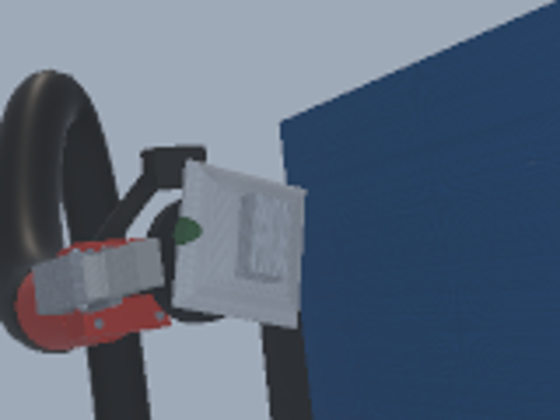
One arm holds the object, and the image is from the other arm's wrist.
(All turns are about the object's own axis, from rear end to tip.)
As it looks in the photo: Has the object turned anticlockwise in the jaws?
No
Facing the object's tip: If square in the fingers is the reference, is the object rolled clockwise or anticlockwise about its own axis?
Clockwise
